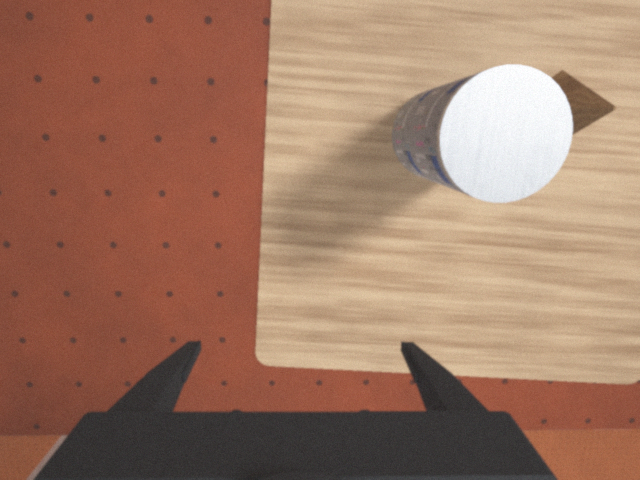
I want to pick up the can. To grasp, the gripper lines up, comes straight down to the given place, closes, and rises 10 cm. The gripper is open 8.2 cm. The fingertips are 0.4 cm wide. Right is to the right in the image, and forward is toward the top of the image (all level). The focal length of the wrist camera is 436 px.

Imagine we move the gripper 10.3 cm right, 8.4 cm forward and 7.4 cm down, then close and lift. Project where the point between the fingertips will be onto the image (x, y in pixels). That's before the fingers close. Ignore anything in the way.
(493, 134)

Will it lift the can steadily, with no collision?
Yes.

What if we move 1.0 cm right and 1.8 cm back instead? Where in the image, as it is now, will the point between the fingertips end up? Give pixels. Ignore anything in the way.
(325, 384)

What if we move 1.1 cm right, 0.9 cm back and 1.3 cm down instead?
(327, 349)

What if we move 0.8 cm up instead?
(301, 354)

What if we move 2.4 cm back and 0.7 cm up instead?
(302, 406)

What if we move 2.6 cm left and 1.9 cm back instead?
(241, 388)

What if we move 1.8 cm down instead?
(302, 326)

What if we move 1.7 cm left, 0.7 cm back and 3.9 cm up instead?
(249, 421)
